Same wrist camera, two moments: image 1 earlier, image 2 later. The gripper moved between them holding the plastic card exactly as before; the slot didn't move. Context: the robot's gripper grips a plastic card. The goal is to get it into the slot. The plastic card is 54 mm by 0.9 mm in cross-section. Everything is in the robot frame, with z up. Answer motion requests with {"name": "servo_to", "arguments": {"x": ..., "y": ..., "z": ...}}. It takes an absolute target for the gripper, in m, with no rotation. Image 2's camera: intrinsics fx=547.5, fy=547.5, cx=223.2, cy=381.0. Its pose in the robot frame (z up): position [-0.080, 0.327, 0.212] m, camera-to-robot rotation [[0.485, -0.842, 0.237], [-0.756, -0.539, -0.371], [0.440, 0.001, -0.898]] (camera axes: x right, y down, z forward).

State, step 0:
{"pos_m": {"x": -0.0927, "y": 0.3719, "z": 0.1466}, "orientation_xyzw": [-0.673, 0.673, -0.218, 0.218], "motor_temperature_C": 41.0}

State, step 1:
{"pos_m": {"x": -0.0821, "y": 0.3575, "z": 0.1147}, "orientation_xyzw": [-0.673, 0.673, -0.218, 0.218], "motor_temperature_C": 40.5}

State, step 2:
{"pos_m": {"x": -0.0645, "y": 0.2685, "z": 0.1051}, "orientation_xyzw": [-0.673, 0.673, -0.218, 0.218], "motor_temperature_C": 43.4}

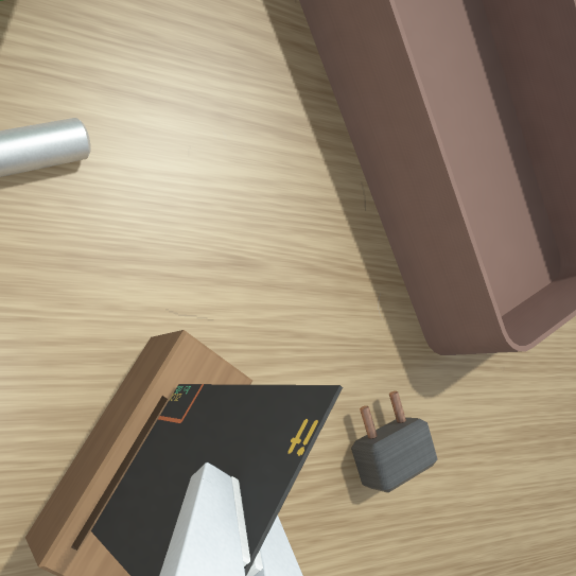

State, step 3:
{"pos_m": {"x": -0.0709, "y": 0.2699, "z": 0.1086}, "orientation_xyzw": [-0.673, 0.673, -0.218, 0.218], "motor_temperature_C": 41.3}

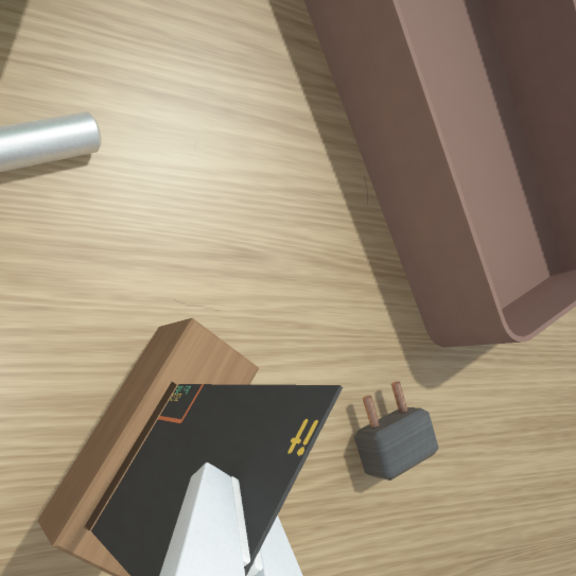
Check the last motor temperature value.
41.3 C
